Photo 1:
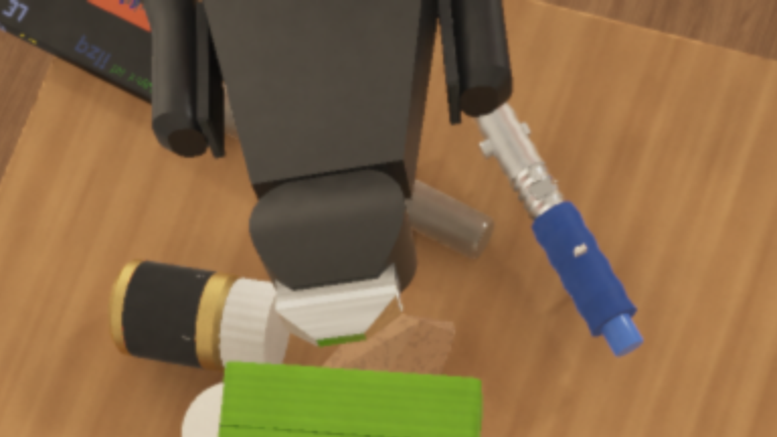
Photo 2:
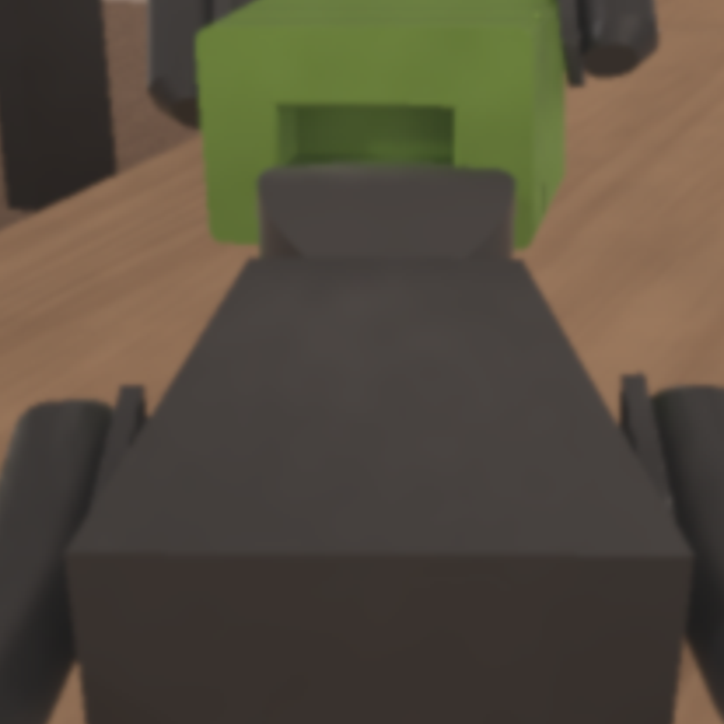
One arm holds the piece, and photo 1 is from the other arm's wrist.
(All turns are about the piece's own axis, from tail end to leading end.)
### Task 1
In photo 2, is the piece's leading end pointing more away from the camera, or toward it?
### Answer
away
